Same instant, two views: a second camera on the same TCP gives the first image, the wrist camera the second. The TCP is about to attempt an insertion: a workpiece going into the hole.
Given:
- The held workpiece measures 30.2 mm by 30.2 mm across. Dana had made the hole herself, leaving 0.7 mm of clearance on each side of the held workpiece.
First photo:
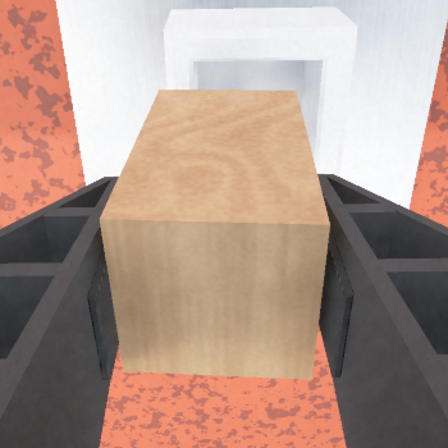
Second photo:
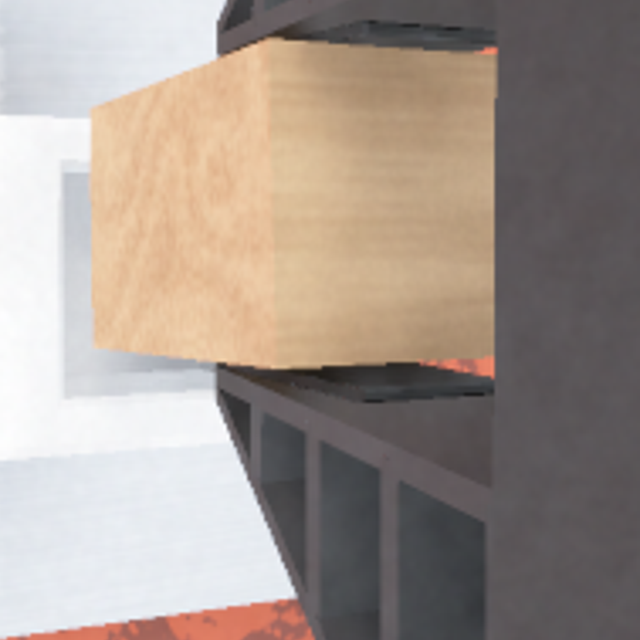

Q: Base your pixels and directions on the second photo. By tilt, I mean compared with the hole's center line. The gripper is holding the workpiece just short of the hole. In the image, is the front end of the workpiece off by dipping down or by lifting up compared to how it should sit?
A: down
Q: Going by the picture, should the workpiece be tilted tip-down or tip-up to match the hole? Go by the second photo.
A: tip-up
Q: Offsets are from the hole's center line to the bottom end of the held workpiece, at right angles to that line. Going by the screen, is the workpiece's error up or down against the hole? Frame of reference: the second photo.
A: The error is up on the screen.
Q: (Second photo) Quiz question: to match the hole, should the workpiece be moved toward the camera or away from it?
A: Away from it
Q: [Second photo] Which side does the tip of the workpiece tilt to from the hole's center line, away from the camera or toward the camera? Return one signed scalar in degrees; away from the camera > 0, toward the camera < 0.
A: 1
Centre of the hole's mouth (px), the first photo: [256, 121]
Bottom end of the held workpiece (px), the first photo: [227, 150]
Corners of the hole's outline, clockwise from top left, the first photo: [192, 63], [323, 61], [313, 173], [197, 175]
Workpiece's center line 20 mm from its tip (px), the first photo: [223, 198]
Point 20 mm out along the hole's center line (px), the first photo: [263, 159]
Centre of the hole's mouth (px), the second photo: [171, 281]
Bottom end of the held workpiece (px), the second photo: [199, 227]
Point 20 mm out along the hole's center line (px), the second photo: [236, 290]
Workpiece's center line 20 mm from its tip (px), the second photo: [272, 219]
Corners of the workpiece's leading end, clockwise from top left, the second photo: [89, 108], [297, 117], [302, 339], [92, 347]
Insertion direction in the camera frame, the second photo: [-0.41, 0.00, 0.91]
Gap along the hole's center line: 12 mm
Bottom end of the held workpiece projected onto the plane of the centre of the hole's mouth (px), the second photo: [161, 226]
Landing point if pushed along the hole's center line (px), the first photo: [226, 127]
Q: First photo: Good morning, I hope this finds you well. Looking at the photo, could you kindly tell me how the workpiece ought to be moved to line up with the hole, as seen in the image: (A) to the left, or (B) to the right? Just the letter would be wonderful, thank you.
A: B
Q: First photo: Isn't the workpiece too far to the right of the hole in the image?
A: No
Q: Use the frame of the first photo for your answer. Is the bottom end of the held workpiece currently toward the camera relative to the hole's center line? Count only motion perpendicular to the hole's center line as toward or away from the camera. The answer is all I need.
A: No
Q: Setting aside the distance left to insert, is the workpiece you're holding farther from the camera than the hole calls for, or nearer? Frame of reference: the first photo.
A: Farther
